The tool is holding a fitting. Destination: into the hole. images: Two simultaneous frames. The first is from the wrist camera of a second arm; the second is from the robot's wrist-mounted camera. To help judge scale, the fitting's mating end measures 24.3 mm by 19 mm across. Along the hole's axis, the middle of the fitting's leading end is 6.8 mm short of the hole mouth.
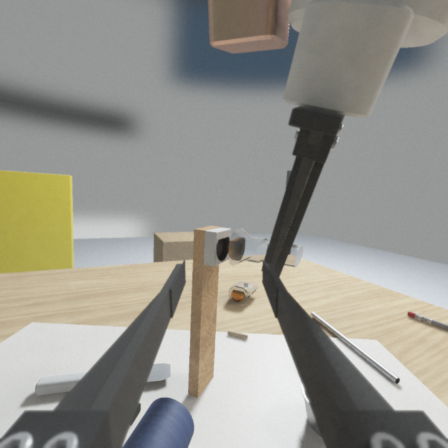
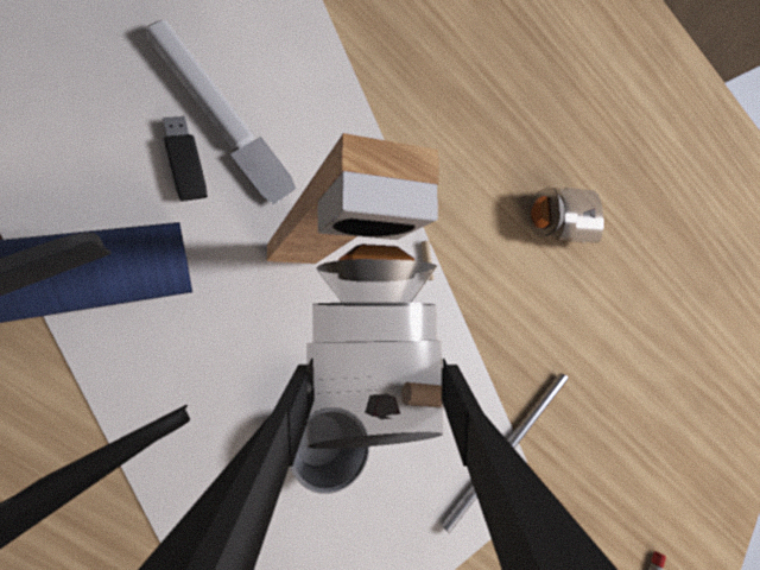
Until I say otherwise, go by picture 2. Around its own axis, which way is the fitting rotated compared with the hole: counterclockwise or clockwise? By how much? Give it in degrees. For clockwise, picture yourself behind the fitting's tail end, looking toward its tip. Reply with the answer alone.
Counterclockwise, 2°
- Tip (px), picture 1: [230, 245]
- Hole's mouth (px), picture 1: [223, 246]
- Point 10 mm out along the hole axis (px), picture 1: [233, 248]
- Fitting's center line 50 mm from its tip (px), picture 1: [287, 254]
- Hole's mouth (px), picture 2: [374, 227]
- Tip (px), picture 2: [376, 247]
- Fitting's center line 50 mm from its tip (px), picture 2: [378, 407]
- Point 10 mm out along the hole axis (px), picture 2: [374, 257]
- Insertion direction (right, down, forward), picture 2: [0.00, -0.99, 0.10]
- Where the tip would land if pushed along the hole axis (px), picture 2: [376, 226]
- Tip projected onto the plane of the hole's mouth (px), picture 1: [223, 244]
